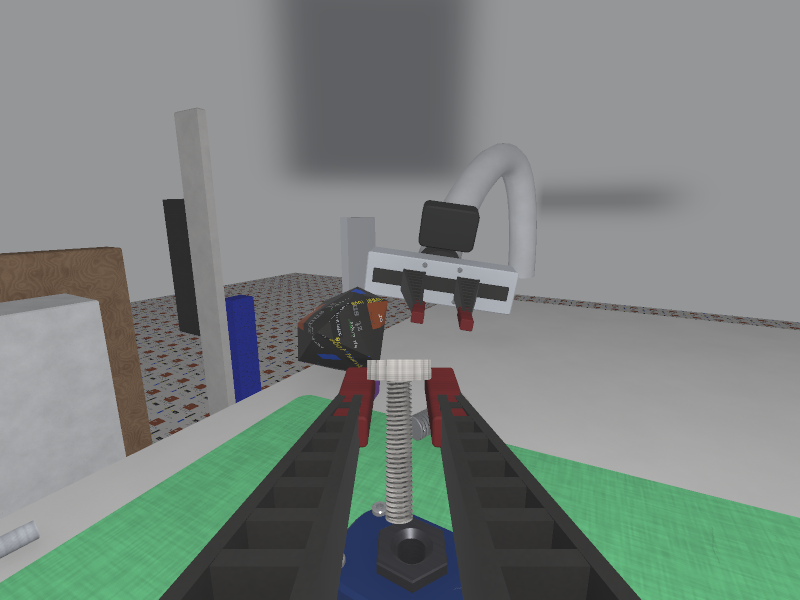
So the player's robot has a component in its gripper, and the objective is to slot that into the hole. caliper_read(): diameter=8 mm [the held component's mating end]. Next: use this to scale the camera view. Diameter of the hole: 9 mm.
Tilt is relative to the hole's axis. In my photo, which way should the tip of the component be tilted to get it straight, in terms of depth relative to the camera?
Away from the camera
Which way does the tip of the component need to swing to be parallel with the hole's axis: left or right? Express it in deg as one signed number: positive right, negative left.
0
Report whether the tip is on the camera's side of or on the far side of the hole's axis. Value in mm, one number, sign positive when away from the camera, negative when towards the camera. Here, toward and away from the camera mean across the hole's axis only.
-2.5
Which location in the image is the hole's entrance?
(411, 545)
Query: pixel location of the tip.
(399, 518)
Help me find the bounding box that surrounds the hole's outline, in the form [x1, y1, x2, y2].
[396, 533, 426, 558]
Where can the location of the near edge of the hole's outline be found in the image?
(411, 558)
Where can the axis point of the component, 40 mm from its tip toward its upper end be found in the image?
(399, 374)
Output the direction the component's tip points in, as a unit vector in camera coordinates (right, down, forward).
[0.00, 0.99, -0.16]
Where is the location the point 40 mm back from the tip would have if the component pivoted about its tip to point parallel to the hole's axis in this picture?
(398, 387)
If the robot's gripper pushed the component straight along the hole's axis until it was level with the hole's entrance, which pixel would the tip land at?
(399, 552)
